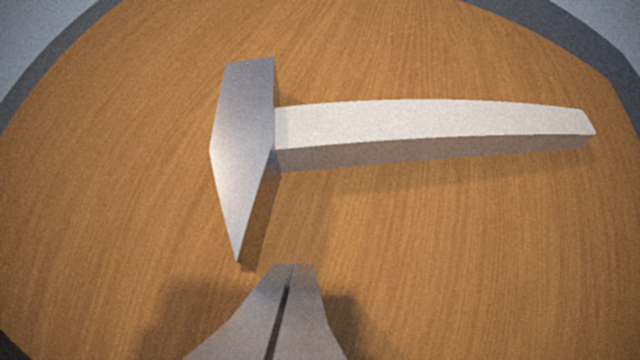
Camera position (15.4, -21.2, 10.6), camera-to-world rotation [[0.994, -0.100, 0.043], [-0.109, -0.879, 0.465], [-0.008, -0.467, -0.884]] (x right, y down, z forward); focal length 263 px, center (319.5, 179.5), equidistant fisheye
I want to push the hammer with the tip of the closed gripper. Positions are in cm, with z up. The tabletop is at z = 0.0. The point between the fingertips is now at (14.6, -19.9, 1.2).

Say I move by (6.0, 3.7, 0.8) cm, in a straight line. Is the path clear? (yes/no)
yes
